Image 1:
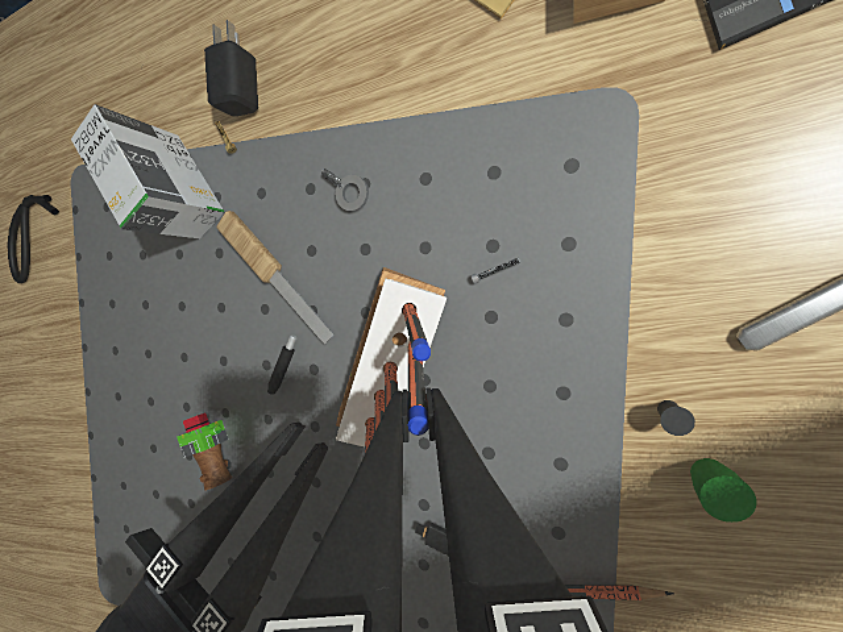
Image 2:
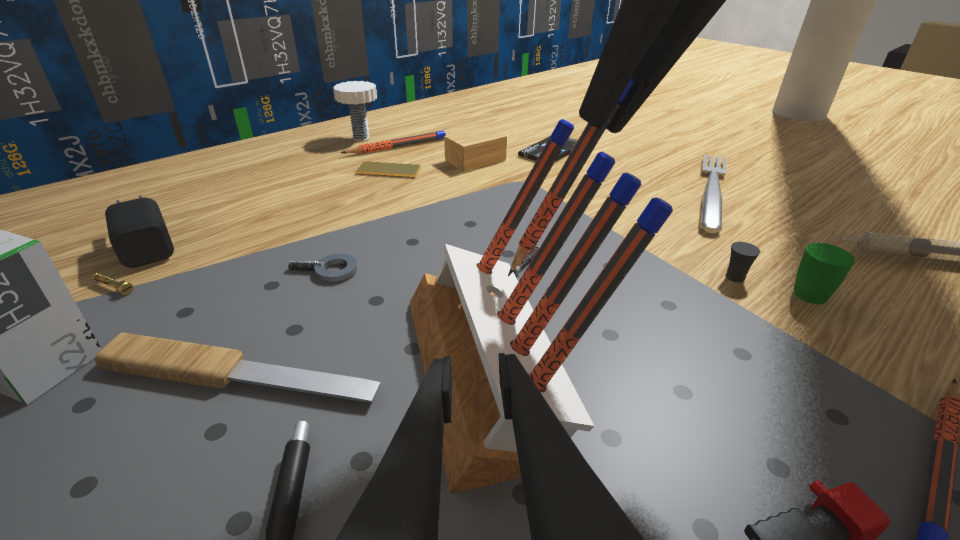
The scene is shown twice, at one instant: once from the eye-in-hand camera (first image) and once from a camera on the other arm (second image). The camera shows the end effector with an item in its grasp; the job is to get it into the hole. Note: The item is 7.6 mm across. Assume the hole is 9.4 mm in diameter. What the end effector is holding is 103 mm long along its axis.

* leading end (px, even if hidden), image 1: (413, 335)
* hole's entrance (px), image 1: (399, 339)
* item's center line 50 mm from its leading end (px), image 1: (415, 368)
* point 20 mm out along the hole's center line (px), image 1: (401, 350)
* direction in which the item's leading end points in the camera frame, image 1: [-0.04, -0.27, 0.96]
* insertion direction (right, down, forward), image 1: [-0.09, -0.23, 0.97]
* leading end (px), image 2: (508, 276)
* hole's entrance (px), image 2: (494, 291)
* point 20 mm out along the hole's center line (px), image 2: (514, 258)
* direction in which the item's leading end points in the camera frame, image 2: [-0.42, 0.78, 0.47]
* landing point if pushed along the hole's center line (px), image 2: (502, 286)
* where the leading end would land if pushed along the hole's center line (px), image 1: (412, 332)
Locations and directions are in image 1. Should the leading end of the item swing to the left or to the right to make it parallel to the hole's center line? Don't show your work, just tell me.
left
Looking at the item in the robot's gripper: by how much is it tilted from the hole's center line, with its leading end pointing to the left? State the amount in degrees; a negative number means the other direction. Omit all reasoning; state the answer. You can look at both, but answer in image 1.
-4
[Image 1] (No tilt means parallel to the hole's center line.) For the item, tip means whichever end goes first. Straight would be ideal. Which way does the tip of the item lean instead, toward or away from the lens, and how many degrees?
Toward the lens, 2°
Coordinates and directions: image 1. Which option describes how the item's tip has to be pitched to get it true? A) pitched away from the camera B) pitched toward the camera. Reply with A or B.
A
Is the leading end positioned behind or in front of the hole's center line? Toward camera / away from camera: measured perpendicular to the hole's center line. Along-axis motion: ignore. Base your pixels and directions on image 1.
in front
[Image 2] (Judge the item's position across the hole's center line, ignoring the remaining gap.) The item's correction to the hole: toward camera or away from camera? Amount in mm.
Toward camera, 9 mm.
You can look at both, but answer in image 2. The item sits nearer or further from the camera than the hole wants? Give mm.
Further, 9 mm.
